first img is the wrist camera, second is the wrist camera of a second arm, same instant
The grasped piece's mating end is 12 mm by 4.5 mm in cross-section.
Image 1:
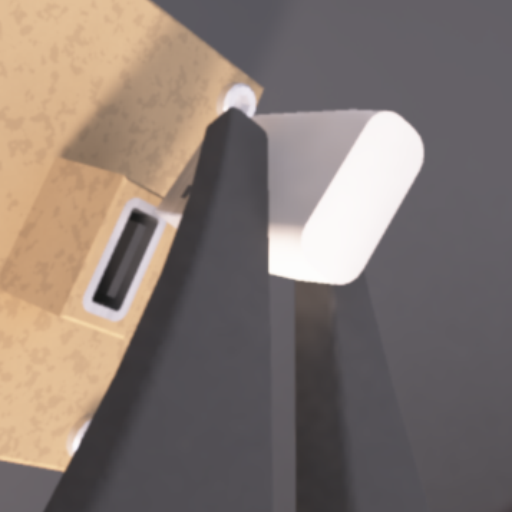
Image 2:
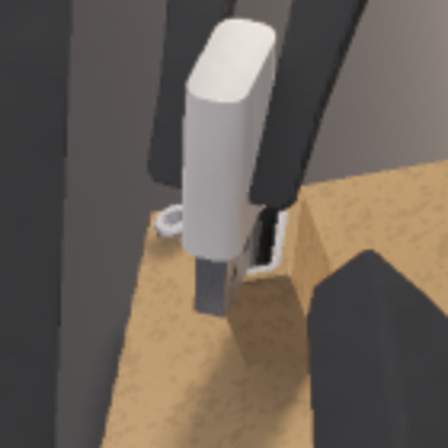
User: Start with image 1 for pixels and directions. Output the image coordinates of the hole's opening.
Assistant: (125, 259)

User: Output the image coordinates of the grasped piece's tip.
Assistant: (192, 182)

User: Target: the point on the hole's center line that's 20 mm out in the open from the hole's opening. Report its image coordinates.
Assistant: (240, 300)

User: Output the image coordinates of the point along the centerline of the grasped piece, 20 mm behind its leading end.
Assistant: (270, 189)

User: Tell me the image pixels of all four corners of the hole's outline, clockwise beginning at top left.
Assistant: (132, 205), (160, 220), (119, 312), (89, 301)

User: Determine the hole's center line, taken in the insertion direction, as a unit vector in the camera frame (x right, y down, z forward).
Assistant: [-0.78, -0.17, 0.60]

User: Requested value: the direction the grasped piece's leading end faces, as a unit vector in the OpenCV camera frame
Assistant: [-0.57, -0.02, 0.82]

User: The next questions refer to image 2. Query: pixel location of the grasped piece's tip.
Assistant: (223, 287)

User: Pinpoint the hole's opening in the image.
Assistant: (258, 238)

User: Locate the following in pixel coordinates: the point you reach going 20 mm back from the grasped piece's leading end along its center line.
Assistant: (227, 171)

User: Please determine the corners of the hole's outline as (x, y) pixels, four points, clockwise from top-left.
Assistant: (246, 211), (280, 205), (271, 264), (236, 270)

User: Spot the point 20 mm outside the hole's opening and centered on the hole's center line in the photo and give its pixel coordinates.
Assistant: (213, 125)

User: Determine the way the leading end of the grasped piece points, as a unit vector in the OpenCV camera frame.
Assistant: [-0.07, 0.77, 0.63]

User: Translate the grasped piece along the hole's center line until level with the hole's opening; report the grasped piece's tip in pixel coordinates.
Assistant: (228, 300)

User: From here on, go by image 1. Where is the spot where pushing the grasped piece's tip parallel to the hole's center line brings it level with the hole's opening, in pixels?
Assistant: (180, 179)

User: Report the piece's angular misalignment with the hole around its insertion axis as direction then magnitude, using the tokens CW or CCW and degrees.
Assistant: CW 10.7

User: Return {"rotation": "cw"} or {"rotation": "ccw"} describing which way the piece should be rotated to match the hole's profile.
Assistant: {"rotation": "ccw"}

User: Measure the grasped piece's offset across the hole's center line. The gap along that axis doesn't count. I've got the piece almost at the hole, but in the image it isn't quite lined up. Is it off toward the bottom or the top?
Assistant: top

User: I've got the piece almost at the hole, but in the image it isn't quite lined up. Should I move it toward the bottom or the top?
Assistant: bottom

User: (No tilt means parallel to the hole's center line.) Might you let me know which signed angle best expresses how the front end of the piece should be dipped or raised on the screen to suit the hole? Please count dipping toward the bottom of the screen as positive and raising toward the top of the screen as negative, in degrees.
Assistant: -3.0°

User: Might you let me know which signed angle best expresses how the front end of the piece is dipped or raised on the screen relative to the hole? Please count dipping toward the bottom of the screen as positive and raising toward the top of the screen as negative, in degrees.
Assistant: +3.0°

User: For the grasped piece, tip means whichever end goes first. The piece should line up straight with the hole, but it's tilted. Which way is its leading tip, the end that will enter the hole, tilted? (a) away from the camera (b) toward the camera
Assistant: a

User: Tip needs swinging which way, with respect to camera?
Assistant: Toward the camera.

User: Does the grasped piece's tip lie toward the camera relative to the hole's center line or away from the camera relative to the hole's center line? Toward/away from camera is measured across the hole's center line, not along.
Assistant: away

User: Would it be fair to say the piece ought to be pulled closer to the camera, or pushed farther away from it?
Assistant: pulled
